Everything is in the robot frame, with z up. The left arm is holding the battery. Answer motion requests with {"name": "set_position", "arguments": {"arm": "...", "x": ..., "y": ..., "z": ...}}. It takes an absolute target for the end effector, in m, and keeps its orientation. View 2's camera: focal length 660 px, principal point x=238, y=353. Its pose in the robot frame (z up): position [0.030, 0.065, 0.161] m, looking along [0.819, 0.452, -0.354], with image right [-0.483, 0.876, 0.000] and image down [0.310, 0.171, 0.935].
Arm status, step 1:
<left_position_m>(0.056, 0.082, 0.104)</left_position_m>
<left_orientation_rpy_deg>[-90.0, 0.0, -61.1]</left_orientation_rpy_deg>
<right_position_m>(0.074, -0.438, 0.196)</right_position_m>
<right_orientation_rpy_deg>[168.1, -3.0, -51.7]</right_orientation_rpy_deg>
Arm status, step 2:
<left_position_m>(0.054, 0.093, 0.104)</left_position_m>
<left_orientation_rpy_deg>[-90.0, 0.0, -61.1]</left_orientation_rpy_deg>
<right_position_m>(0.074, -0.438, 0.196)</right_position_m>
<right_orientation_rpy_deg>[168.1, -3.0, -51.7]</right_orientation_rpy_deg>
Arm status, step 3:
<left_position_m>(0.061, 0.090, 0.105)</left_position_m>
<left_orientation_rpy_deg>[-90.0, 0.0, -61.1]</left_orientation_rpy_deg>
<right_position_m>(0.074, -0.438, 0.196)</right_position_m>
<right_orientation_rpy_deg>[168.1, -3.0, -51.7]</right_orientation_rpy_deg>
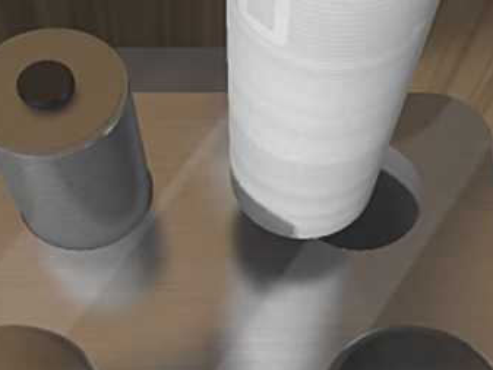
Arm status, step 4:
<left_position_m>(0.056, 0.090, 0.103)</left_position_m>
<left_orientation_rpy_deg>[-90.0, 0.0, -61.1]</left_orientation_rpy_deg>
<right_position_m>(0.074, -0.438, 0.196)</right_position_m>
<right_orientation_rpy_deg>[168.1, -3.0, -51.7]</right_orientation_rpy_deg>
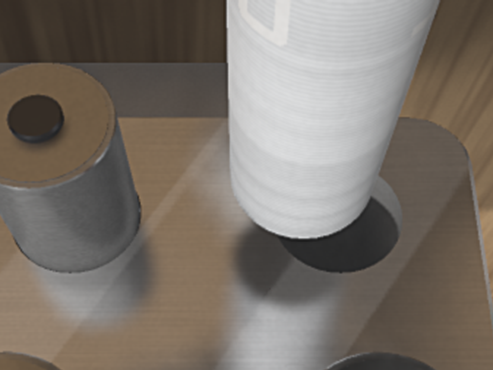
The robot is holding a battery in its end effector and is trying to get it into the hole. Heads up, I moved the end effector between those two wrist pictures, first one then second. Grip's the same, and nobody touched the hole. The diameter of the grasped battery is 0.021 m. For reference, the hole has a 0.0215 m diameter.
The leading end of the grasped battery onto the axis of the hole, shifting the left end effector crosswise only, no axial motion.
{"name": "set_position", "arguments": {"arm": "left", "x": 0.053, "y": 0.096, "z": 0.102}}
